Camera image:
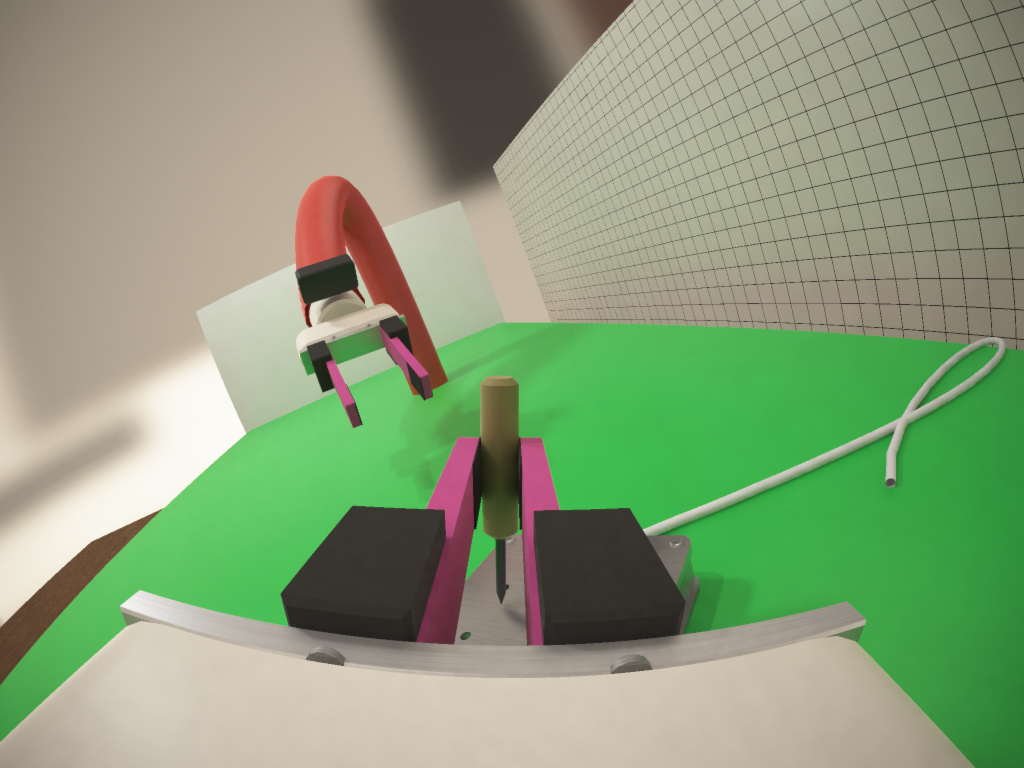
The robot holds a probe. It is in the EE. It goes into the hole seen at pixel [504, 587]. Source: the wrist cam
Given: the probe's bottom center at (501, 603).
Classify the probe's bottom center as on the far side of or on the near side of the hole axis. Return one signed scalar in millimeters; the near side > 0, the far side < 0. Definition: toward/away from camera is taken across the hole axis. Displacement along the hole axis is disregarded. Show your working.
Bottom at (501, 603), hole at (504, 587)
Gap along the axis ≈ 1.2 mm
Pushed straight in, it lands at (502, 605)
Its miss has a component of 15.4 px to the near side
Scale that way ≈ 1.51 px/mm
Offset = 15.4 / 1.51 = 10.2 mm
Answer: 10.2
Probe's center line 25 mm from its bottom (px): (500, 546)
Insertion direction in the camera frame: [0.35, 0.91, 0.22]
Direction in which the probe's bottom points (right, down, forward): [0.00, 0.99, 0.14]
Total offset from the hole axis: 10.9 mm
